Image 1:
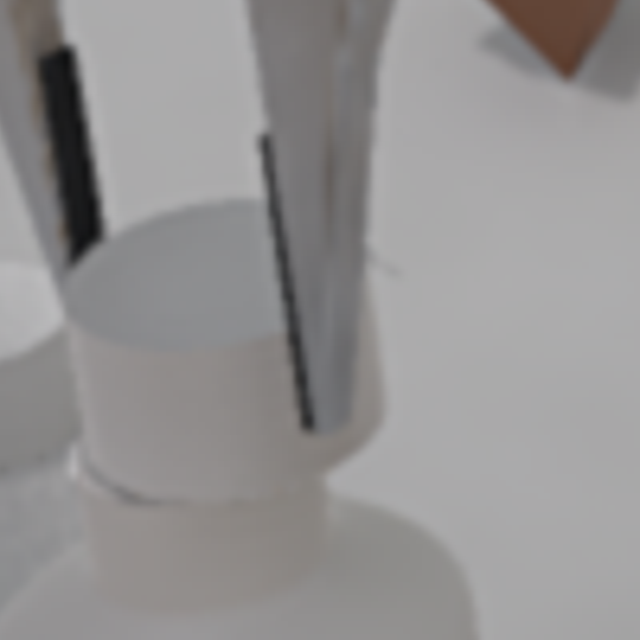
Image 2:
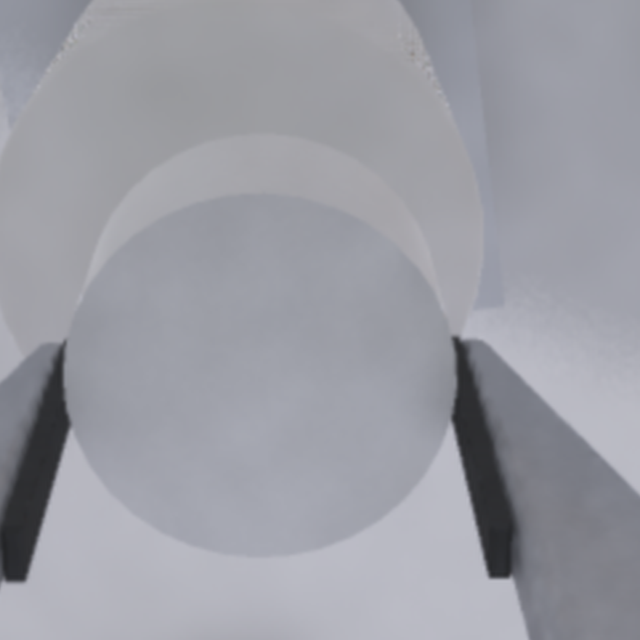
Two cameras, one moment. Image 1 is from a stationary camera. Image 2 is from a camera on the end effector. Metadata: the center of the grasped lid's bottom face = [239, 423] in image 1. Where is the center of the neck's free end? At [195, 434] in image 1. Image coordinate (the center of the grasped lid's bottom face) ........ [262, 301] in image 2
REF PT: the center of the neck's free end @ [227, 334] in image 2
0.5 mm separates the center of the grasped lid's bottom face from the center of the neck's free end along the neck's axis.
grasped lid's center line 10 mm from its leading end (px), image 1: [226, 338]
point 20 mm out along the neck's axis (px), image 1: [167, 262]
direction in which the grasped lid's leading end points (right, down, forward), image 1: [0.04, 0.92, 0.40]
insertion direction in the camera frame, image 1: [0.04, 0.92, 0.40]
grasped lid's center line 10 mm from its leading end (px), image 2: [261, 344]
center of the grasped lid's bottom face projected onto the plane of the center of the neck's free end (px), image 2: [262, 298]
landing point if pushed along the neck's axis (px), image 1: [240, 428]

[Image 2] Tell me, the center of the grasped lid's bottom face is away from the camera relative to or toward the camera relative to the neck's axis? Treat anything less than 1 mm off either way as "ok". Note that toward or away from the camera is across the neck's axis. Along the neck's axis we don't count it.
toward

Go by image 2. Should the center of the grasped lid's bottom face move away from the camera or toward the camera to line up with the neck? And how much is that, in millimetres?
3.4 mm away

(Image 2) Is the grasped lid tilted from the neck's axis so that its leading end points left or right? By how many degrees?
0.0 degrees
